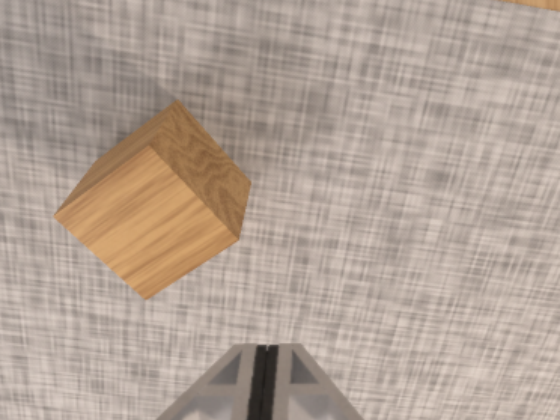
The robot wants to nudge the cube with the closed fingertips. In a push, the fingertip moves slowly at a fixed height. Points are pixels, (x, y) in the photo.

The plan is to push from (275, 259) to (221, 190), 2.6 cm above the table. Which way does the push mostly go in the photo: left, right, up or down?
up

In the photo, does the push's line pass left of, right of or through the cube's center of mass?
Right of it

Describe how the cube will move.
It slides, and turns counterclockwise by about 25° (seen from above).
